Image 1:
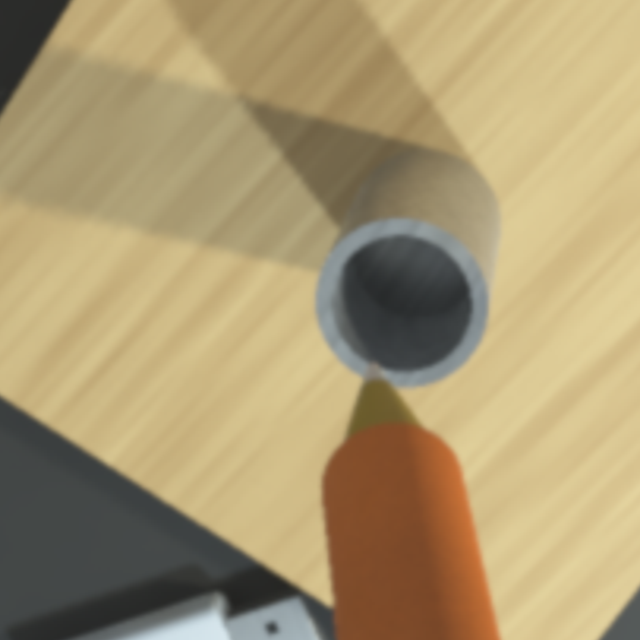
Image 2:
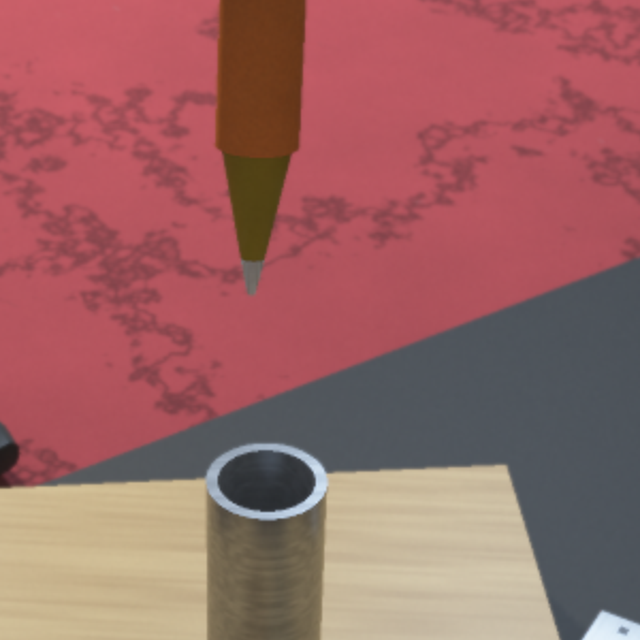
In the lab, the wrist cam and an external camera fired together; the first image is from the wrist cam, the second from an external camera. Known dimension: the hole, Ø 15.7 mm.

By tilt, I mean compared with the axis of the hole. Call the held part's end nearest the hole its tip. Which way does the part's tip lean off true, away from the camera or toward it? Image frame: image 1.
Toward
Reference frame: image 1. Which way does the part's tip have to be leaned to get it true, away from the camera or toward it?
Away
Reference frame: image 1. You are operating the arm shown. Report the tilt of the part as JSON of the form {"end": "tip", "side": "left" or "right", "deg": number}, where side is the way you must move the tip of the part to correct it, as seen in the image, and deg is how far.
{"end": "tip", "side": "right", "deg": 12}
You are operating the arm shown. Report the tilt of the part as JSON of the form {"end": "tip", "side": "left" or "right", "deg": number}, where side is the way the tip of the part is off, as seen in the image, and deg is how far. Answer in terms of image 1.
{"end": "tip", "side": "left", "deg": 12}
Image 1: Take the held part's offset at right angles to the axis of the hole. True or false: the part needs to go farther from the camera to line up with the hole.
True
